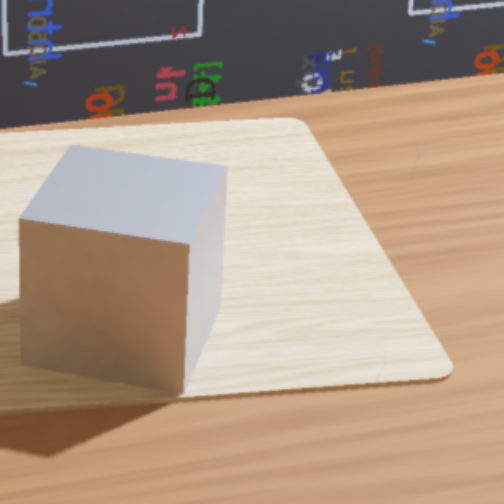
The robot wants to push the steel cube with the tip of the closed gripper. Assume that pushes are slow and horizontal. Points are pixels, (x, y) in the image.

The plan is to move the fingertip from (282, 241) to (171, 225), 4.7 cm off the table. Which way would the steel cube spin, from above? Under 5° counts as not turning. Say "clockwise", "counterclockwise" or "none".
none
